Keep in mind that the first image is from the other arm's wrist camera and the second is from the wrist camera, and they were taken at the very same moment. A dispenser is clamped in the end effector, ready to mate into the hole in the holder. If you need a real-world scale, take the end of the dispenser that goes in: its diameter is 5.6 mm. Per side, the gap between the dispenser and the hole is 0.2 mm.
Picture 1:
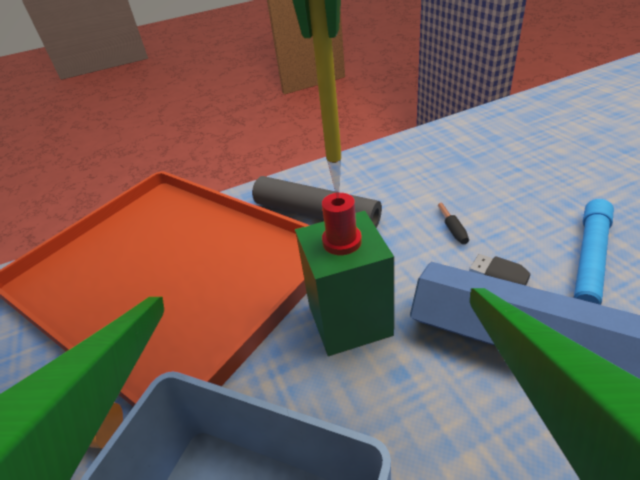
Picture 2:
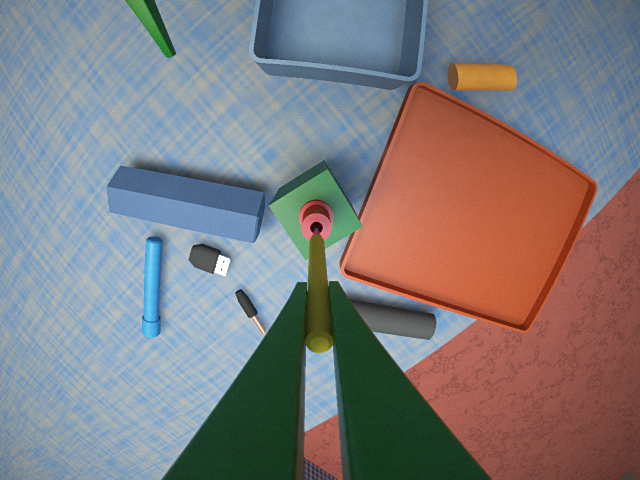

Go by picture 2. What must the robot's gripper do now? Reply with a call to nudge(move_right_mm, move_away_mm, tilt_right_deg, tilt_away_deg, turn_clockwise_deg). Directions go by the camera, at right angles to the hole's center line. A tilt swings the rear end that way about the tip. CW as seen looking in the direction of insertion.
nudge(0.1, -0.1, 0, 0, 0)
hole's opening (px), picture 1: [338, 201]
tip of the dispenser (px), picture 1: [337, 197]
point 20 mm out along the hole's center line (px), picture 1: [334, 161]
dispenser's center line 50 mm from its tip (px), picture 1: [326, 83]
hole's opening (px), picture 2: [316, 227]
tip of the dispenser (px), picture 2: [316, 229]
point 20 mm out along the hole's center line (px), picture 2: [316, 240]
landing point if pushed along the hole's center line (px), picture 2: [316, 228]
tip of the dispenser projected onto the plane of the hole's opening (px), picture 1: [338, 201]
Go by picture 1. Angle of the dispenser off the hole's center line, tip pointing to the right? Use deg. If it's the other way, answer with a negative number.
0
